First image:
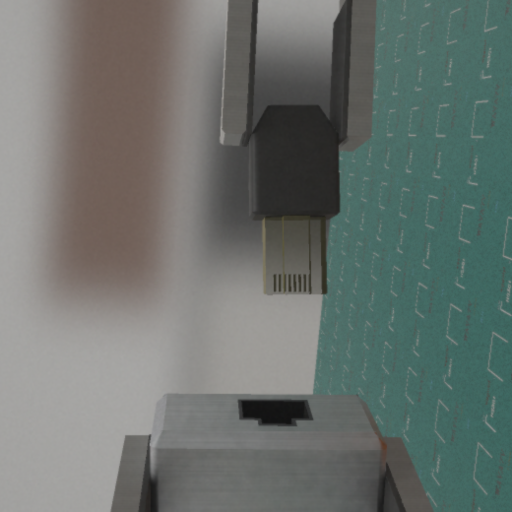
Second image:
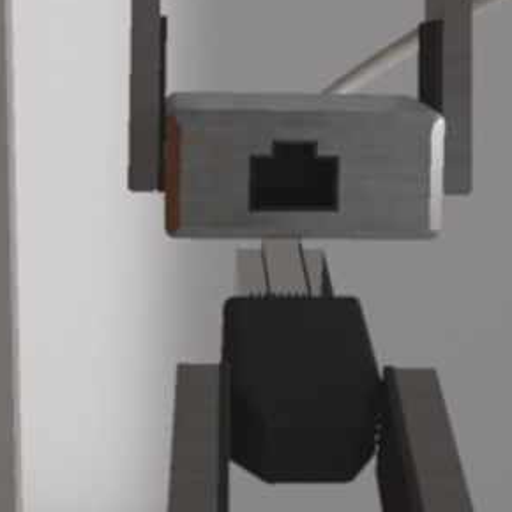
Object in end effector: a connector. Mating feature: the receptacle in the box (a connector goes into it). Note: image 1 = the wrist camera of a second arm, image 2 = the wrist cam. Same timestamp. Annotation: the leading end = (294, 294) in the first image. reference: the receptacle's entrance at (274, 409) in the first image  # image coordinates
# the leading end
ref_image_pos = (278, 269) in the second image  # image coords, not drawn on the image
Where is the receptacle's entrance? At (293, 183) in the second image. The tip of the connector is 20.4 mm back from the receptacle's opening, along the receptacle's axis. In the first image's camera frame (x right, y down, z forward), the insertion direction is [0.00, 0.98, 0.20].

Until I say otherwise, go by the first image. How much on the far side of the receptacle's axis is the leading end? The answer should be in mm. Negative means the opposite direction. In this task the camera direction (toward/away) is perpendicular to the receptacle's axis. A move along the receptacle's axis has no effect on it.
+7.9
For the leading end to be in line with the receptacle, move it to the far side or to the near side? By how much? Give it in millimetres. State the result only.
7.9 mm to the near side
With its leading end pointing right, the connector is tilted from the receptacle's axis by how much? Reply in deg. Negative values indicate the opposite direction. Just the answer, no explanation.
+2
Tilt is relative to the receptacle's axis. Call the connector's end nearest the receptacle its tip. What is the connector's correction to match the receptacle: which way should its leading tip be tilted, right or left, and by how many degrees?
Left, 2 degrees
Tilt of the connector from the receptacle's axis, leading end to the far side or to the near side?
near side
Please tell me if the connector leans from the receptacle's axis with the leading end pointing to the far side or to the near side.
near side
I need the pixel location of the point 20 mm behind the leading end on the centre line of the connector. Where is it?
(292, 192)
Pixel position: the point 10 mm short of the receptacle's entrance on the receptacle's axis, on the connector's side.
(275, 359)
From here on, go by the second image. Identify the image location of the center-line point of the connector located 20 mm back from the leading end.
(294, 360)
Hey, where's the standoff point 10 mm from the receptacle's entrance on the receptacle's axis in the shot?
(301, 197)
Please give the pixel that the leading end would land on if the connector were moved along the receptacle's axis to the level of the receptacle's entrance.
(265, 233)
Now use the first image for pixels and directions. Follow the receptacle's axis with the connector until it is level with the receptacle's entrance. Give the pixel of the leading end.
(291, 392)
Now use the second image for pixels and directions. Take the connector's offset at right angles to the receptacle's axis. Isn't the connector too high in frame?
No
